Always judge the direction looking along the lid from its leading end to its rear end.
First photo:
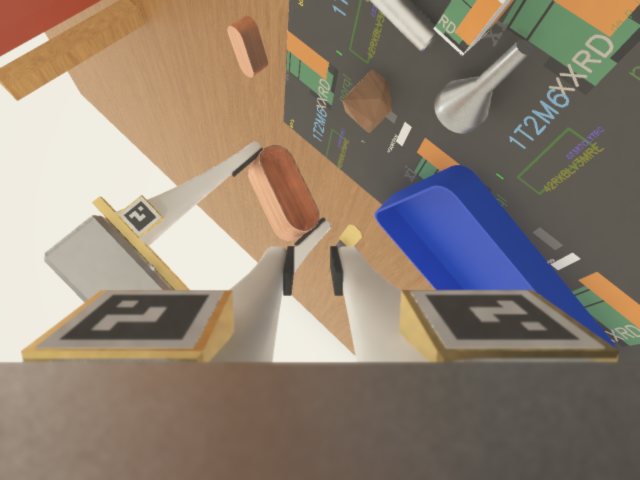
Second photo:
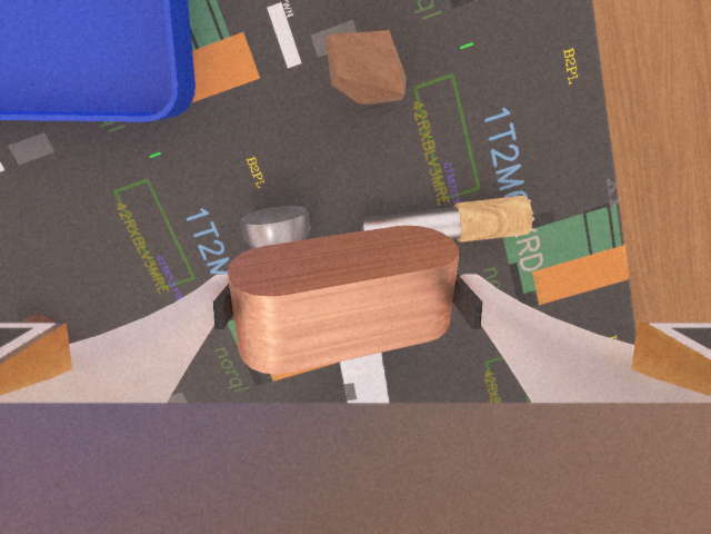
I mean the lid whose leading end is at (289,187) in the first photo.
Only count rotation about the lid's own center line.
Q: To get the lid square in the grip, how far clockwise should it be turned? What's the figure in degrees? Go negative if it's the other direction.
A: -18
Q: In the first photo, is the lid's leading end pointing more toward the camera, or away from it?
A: toward
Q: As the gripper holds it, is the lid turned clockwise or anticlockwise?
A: clockwise
